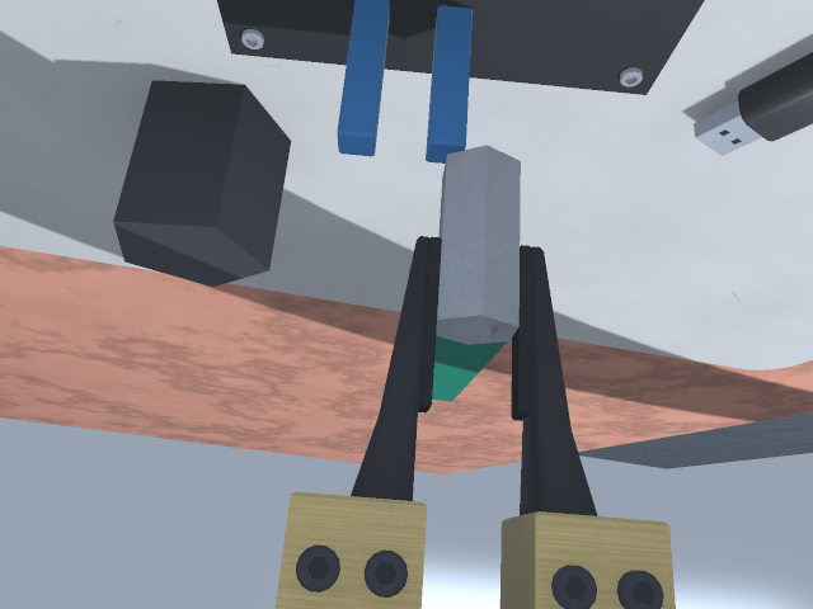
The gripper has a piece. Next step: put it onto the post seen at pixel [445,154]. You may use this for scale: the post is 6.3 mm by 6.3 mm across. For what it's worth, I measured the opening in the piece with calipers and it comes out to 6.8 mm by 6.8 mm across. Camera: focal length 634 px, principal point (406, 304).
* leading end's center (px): (480, 168)
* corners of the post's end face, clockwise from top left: (430, 143), (463, 146), (458, 164), (427, 162)
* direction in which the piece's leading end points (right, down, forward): [0.07, -0.93, 0.36]

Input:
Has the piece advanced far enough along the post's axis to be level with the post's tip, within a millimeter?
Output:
yes
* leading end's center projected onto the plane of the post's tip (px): (480, 167)

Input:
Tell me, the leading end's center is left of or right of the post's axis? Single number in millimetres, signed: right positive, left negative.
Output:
+6

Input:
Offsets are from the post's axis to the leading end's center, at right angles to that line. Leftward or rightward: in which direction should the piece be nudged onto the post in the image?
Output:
Leftward

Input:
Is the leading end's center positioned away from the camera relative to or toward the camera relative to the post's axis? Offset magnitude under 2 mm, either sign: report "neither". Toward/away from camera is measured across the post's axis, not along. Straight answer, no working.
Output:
away

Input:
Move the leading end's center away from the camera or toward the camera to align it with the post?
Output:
toward

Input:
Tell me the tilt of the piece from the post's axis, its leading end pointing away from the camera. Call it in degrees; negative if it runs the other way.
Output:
0
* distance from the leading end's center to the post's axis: 7 mm
